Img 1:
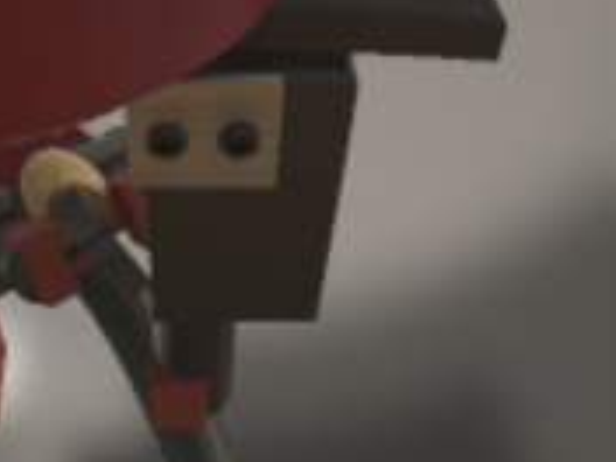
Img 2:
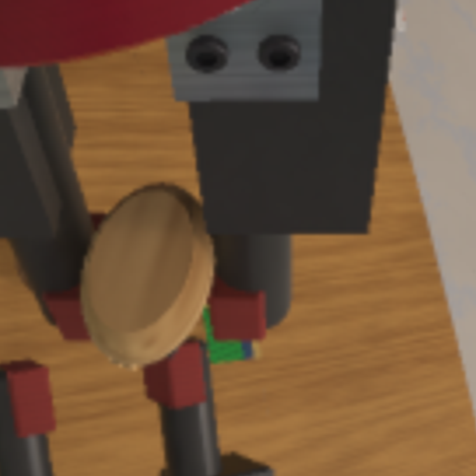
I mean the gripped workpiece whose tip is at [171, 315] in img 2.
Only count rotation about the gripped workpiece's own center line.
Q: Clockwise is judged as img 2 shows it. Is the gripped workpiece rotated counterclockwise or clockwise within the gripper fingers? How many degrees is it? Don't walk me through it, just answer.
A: 16° clockwise
